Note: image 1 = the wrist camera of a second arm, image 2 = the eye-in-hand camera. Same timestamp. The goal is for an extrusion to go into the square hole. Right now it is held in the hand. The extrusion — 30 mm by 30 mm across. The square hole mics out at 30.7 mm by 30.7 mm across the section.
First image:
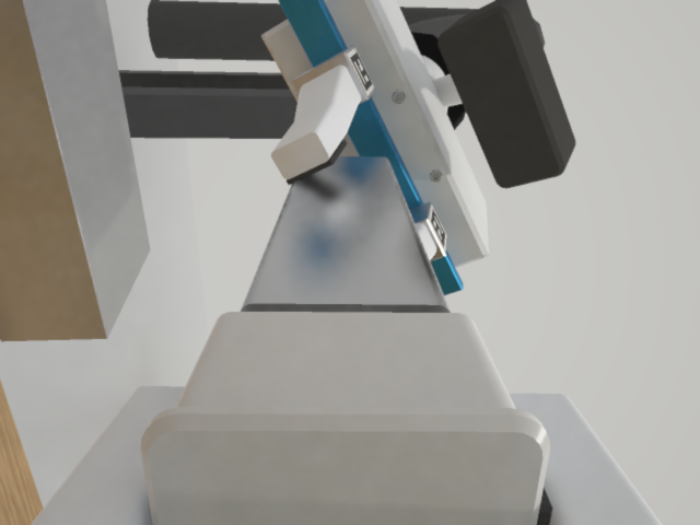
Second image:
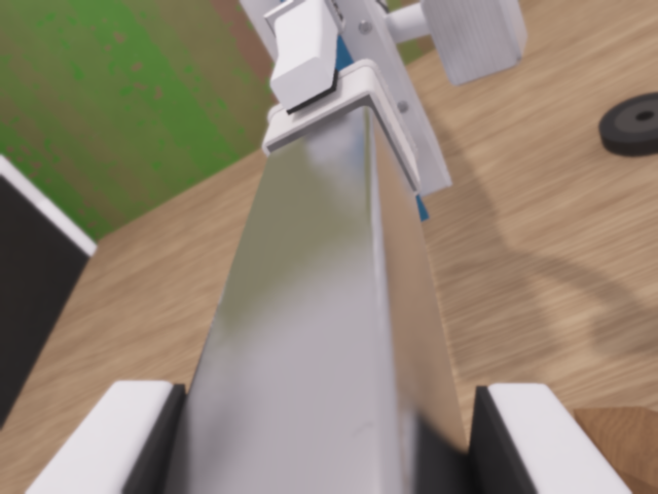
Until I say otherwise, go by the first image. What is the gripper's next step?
It's lined up and straight, so guide it straight in.

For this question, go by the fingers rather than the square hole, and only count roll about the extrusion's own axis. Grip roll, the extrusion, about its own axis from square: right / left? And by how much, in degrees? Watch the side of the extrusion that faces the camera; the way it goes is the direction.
28.6° right
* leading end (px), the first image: (344, 394)
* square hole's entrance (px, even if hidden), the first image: (344, 419)
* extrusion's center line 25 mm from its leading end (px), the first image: (344, 317)
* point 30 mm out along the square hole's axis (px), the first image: (344, 319)
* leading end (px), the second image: (342, 178)
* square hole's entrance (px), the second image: (343, 169)
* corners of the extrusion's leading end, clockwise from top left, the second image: (264, 155), (369, 102), (417, 200), (320, 242)
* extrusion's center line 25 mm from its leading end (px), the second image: (340, 228)
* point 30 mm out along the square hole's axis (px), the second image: (341, 226)
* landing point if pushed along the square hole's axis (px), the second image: (343, 169)
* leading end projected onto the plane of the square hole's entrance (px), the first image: (344, 419)
